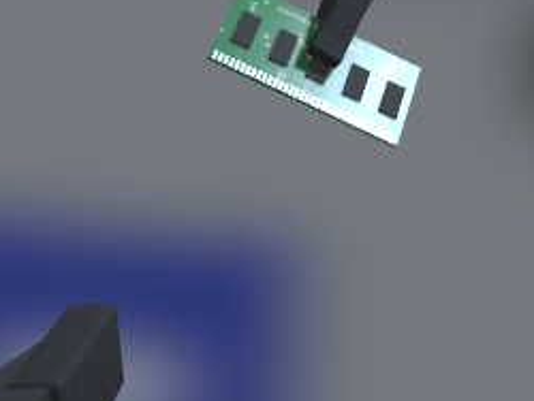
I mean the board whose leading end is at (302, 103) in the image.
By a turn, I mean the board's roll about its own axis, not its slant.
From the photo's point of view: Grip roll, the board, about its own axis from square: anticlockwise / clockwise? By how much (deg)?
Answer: Anticlockwise, 5°

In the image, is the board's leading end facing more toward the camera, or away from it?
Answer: Toward
